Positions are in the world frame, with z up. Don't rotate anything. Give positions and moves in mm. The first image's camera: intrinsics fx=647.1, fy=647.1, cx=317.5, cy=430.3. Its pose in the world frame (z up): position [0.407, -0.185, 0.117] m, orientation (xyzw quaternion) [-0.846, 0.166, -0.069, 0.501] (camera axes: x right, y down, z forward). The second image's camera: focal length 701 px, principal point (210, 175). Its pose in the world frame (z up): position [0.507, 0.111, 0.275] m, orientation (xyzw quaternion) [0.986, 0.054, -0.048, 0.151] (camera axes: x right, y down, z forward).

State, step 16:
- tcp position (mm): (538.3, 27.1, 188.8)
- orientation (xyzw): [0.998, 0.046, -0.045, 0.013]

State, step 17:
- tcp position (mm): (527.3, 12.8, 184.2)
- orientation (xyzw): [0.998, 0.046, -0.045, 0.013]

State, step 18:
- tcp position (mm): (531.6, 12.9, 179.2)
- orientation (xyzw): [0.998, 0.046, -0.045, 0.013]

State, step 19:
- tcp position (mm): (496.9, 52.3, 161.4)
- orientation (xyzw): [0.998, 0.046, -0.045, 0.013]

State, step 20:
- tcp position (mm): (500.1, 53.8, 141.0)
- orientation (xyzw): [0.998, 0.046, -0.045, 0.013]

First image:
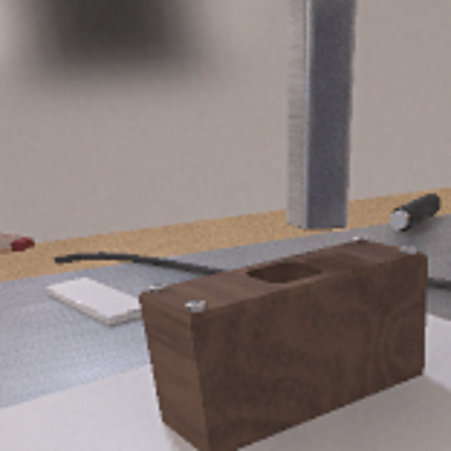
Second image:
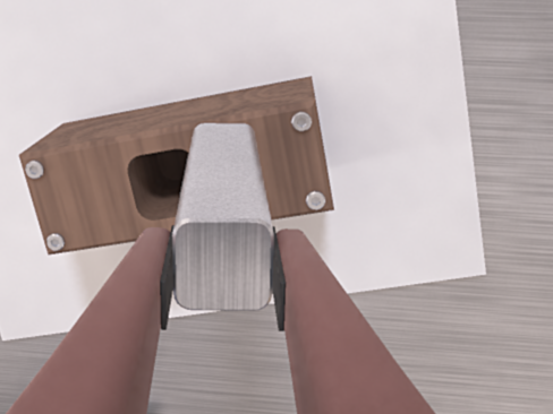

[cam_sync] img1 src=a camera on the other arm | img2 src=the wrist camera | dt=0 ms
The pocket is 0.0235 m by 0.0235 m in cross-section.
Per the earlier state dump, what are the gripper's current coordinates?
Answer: (500.1, 53.8, 141.0)
